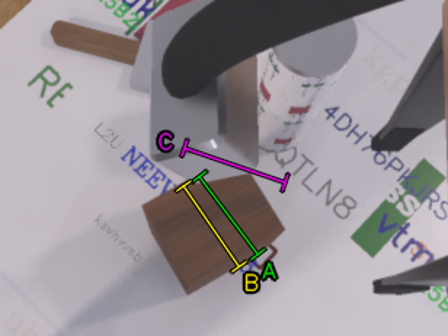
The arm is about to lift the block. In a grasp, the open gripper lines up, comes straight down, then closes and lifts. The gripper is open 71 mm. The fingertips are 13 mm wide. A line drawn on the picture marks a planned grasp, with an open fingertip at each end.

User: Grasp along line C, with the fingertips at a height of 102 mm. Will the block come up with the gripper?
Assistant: No
